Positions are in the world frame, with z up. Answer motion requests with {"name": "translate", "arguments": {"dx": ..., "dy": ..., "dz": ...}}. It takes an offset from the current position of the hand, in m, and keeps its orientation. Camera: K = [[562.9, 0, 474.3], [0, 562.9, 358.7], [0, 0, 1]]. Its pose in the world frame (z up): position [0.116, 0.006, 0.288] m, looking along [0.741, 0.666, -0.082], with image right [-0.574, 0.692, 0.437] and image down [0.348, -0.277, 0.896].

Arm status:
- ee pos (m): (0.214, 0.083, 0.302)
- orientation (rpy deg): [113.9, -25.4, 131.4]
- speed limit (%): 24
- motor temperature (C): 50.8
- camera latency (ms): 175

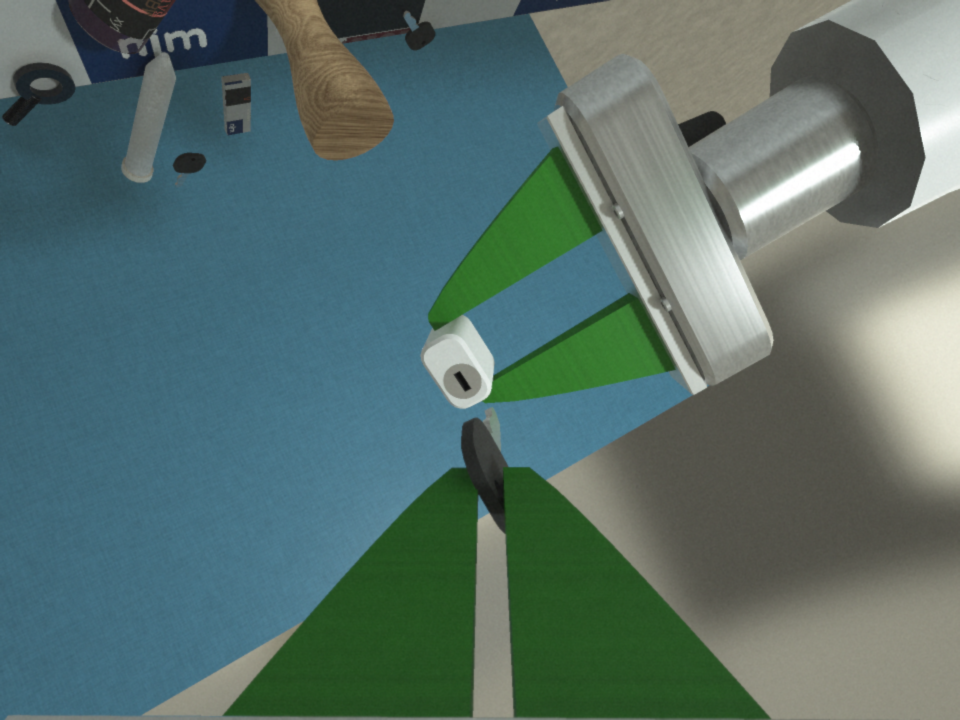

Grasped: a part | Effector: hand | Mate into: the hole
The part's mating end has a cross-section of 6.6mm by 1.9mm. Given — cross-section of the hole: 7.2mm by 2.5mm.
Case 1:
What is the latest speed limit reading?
24%
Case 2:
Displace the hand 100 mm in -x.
{"name": "translate", "arguments": {"dx": -0.100, "dy": 0.000, "dz": 0.000}}
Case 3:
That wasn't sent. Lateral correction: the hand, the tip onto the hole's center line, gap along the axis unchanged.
{"name": "translate", "arguments": {"dx": 0.009, "dy": -0.007, "dz": -0.002}}
